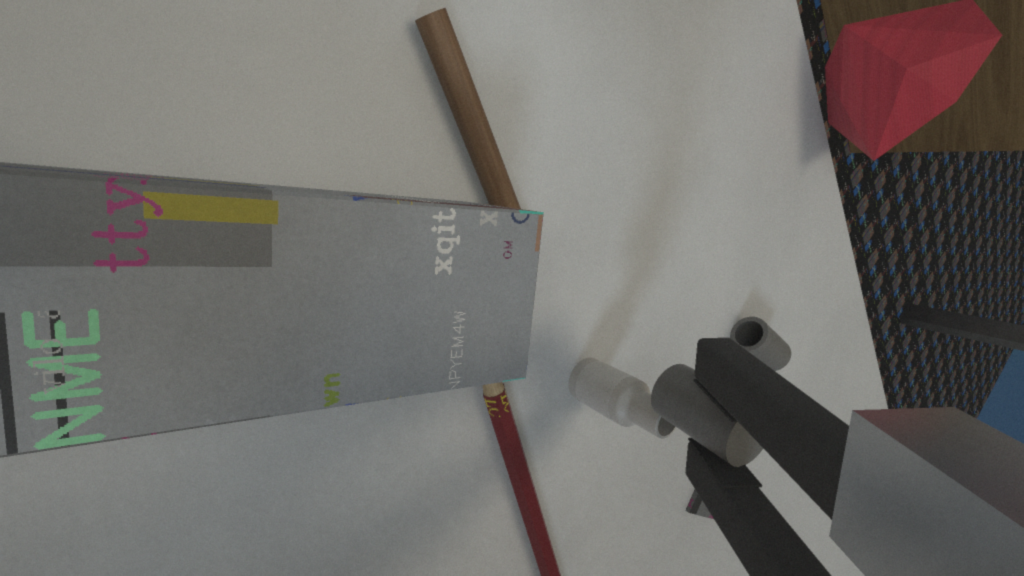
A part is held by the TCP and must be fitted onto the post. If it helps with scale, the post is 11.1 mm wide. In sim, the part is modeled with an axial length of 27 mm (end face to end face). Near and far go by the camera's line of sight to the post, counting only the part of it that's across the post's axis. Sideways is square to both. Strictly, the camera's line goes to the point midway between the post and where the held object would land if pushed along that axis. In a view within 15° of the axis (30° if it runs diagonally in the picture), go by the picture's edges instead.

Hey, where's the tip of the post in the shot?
[668, 422]
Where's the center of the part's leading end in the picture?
[671, 389]
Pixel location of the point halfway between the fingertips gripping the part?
[707, 409]
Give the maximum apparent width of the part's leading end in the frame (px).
57
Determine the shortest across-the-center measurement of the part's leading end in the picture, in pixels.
36
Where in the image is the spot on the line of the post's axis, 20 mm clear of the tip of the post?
[726, 453]
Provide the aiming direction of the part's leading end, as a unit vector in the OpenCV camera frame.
[-0.46, -0.27, 0.85]
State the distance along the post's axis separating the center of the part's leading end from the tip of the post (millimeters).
1.1
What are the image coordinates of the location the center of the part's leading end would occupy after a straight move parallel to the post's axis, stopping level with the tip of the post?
[669, 388]
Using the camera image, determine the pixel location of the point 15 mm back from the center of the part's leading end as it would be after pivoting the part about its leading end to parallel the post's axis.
[716, 410]
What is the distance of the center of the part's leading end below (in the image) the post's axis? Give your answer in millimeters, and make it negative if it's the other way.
-9.4
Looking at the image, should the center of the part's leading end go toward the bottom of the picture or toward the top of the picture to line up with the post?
down
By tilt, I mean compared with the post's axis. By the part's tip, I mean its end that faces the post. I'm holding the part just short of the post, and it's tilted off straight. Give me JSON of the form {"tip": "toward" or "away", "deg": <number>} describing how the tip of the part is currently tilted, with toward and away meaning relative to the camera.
{"tip": "away", "deg": 3}
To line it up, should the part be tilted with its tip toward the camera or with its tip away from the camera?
Tilt it 3° with its tip toward the camera.
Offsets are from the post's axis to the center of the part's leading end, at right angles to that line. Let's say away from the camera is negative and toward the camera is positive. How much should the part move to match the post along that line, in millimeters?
-7.0 mm
